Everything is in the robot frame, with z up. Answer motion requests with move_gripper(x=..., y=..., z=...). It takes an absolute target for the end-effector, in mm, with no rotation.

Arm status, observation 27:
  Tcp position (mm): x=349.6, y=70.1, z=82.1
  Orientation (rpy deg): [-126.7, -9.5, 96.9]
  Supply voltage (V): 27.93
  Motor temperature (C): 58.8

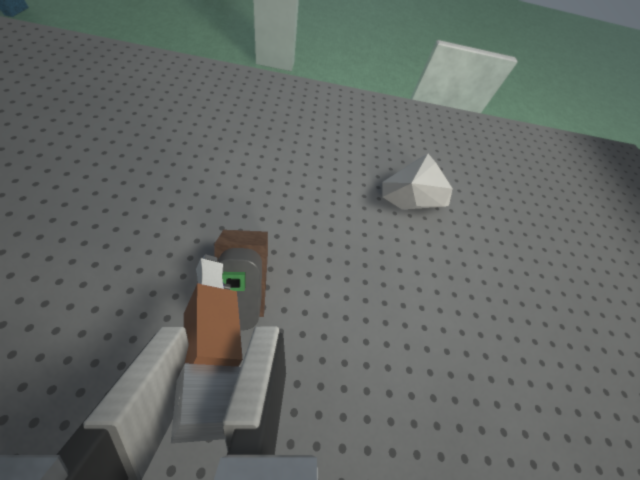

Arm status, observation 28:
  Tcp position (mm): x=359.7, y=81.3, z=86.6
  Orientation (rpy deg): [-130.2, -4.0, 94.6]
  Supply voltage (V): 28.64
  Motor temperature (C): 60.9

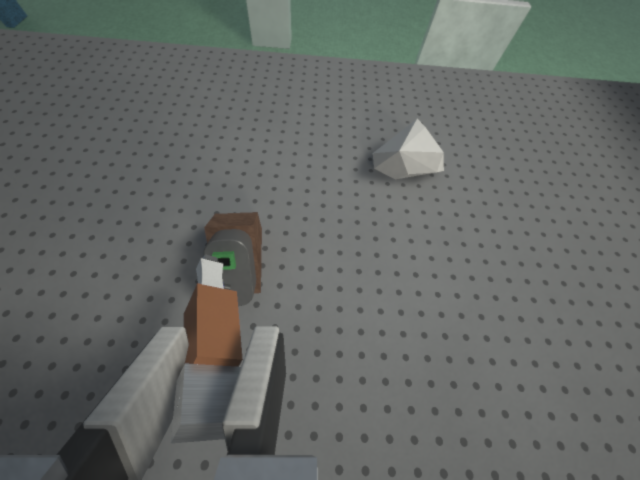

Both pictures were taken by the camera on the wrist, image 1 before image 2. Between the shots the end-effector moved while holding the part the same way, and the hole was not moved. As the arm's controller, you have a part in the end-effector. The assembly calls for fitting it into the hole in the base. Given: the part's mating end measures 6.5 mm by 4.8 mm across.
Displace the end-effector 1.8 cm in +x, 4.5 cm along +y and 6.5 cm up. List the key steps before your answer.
Now at x=359.7, y=81.3, z=86.6
Move by x=18.0, y=45.0, z=65.0
x: 359.7 + 18.0 = 377.7
y: 81.3 + 45.0 = 126.3
z: 86.6 + 65.0 = 151.6
So: move_gripper(x=377.7, y=126.3, z=151.6)
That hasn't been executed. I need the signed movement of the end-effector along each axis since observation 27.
x=10.1, y=11.2, z=4.5
